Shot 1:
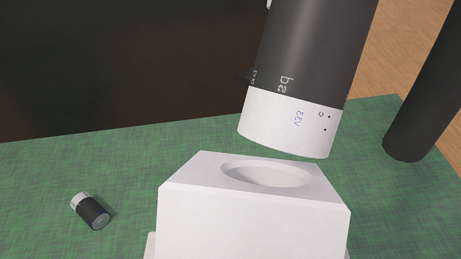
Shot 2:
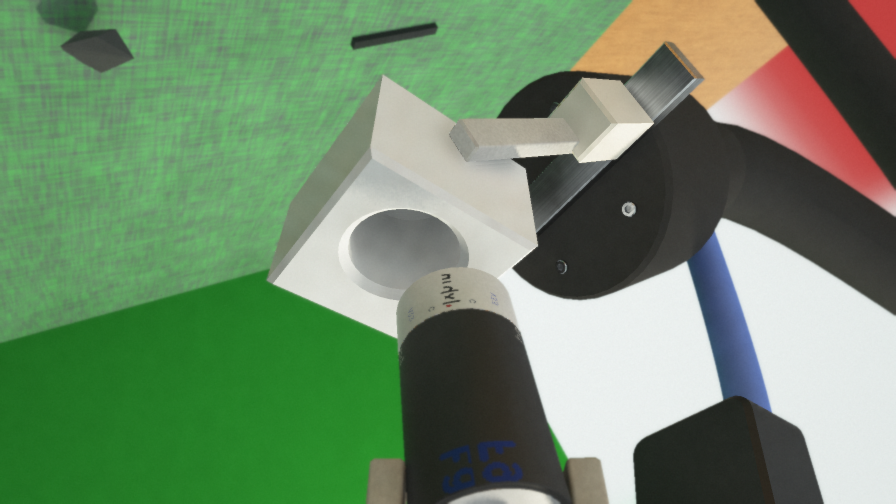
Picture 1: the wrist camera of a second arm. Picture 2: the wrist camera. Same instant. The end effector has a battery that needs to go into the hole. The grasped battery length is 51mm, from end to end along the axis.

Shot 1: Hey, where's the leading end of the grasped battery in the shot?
(281, 143)

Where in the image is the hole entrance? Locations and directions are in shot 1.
(266, 171)

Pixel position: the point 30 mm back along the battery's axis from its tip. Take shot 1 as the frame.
(313, 35)

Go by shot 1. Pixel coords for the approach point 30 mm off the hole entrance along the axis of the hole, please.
(276, 79)

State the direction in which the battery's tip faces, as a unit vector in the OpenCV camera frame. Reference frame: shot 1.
[-0.25, 0.95, 0.17]

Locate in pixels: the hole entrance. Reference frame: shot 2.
(403, 258)

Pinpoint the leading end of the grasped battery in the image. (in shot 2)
(454, 311)

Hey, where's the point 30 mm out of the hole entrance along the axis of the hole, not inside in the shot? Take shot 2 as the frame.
(395, 366)

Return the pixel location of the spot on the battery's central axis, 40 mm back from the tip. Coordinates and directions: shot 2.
(482, 472)

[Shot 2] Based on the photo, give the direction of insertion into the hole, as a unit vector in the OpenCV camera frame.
[0.00, -0.70, 0.72]

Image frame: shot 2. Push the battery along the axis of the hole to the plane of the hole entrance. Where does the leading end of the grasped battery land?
(453, 272)

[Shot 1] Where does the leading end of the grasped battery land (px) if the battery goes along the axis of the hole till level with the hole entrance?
(276, 184)

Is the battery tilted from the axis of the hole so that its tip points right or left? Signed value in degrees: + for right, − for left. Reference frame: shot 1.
-10

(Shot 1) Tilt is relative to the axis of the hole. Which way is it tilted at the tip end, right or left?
left

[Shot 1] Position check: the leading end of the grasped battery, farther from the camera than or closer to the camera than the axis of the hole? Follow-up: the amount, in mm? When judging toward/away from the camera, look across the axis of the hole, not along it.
Closer, 12.1 mm

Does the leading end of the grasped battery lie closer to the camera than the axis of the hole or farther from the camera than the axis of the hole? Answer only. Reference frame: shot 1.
Closer

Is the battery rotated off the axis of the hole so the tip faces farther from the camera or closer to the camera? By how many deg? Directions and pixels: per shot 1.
0°

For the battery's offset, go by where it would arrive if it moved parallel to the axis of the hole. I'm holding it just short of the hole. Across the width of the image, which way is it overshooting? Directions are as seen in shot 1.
To the right.

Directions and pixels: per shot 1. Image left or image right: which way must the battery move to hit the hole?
Image left
